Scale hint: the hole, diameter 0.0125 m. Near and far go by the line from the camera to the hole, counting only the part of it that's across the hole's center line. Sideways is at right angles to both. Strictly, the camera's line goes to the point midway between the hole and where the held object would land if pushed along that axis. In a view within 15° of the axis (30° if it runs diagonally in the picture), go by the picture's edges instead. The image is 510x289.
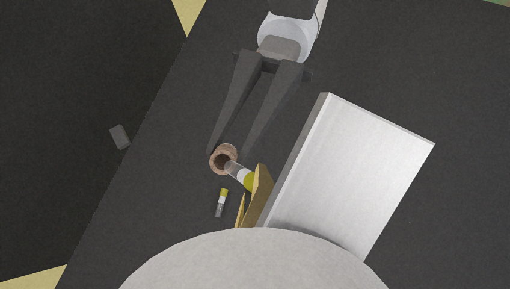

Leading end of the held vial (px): (229, 166)
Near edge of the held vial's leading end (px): (231, 160)
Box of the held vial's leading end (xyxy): [224, 160, 235, 172]
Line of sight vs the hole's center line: 18°
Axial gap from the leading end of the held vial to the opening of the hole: 2.6 mm
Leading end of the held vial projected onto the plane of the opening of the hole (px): (230, 165)
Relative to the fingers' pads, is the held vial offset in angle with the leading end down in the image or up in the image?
Down
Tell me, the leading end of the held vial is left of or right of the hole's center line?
Right
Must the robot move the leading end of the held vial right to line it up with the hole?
No
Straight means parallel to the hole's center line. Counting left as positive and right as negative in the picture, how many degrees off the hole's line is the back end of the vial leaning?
-27°
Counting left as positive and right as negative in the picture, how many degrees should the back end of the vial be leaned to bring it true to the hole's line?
27°
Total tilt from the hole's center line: 29°
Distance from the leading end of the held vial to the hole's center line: 5.9 mm
